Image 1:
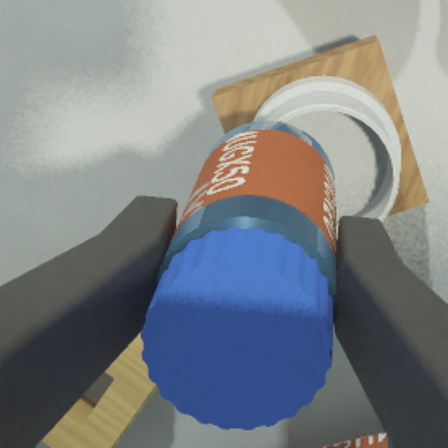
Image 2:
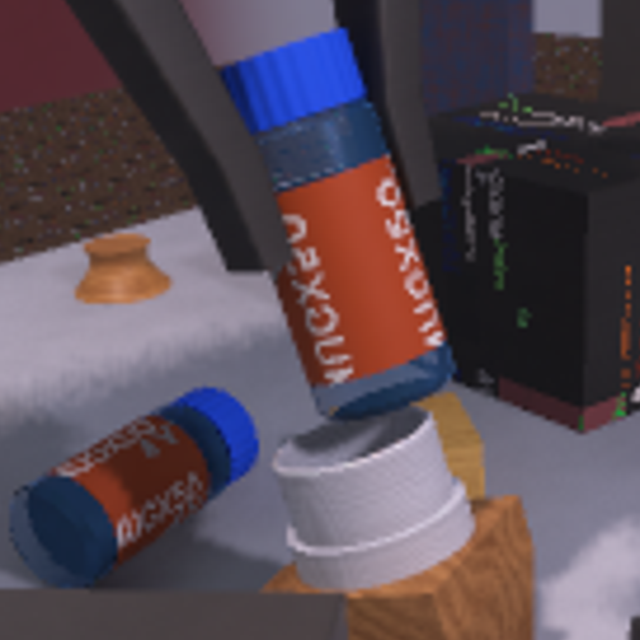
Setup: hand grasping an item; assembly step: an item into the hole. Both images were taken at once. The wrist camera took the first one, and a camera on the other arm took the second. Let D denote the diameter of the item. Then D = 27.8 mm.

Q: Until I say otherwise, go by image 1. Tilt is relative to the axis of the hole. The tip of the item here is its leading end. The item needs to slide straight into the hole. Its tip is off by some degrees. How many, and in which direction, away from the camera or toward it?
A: 4 degrees, toward the camera.

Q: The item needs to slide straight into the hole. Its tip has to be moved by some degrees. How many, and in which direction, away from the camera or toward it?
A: 4 degrees, away from the camera.

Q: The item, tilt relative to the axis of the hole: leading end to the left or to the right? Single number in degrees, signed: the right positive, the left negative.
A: +1
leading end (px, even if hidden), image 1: [268, 182]
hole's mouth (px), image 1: [324, 178]
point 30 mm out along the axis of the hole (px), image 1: [327, 225]
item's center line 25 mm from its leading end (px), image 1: [259, 229]
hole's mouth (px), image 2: [350, 437]
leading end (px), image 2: [389, 398]
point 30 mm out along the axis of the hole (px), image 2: [302, 287]
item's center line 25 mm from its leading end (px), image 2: [348, 275]
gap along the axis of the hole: 0.0031 m
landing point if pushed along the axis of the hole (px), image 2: [393, 413]
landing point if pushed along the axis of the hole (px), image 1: [269, 178]

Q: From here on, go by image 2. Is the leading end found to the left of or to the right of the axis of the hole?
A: right

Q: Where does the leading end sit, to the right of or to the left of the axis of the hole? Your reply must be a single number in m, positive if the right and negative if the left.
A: +0.0093
